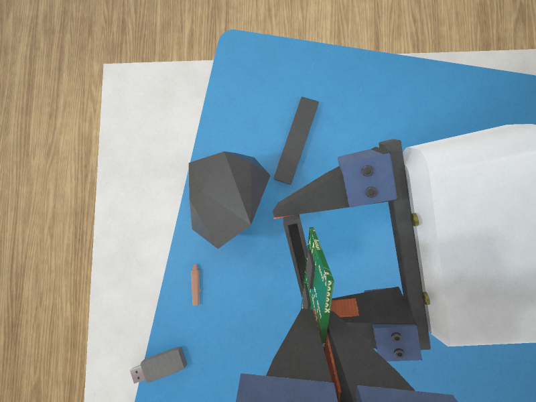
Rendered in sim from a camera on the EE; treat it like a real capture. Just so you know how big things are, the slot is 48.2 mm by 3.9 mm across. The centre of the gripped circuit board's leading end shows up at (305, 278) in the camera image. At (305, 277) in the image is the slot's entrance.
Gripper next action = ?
Turn the gripped circuit board 18° counterclockwise, as seen from its tail end. Then slide it straight in.
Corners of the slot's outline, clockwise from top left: (287, 225), (297, 223), (321, 324), (312, 325)
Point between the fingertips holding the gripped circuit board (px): (315, 326)
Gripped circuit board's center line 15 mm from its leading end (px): (309, 298)
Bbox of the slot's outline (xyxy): [287, 223, 321, 325]
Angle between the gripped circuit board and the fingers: 0°
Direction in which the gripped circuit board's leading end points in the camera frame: [0.05, -0.22, 0.97]
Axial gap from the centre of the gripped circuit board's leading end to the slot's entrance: 0 mm
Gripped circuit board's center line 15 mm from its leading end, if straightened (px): (309, 298)
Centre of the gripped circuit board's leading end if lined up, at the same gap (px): (305, 277)
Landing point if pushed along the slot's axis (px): (305, 277)
